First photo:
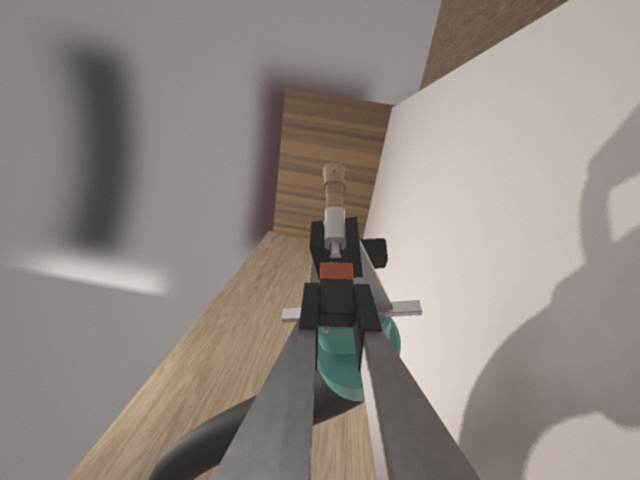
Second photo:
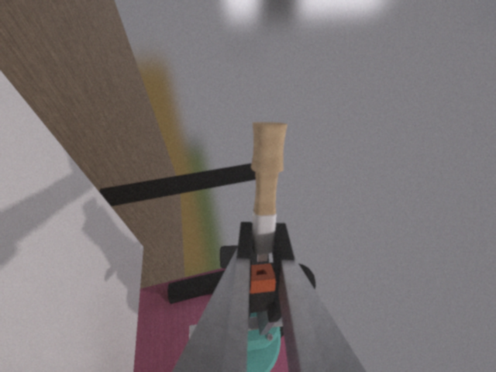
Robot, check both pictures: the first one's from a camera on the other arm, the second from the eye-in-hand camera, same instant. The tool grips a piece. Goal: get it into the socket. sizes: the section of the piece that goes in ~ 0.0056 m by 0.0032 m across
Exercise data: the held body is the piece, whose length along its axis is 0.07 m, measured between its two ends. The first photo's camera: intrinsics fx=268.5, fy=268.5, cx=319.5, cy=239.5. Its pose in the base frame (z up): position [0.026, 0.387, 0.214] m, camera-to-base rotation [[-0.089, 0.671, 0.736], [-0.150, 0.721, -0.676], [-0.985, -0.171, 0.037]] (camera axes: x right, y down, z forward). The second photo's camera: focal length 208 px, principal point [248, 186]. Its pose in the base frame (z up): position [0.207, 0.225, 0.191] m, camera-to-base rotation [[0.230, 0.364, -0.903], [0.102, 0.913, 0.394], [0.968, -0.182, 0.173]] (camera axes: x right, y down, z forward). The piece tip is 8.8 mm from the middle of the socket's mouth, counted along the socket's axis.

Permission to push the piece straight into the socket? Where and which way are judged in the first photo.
Yes. It's lined up and straight, so slide it straight in.
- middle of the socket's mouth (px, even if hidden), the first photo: [335, 270]
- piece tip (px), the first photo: [335, 255]
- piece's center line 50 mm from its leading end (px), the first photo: [334, 190]
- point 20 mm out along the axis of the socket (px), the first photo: [335, 237]
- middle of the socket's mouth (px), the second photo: [260, 272]
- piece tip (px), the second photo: [261, 259]
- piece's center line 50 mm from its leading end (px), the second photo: [266, 169]
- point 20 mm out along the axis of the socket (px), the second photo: [262, 241]
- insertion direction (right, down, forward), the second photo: [-0.02, 0.93, 0.37]
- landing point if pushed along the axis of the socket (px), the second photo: [261, 272]
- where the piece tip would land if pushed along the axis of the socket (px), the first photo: [335, 270]
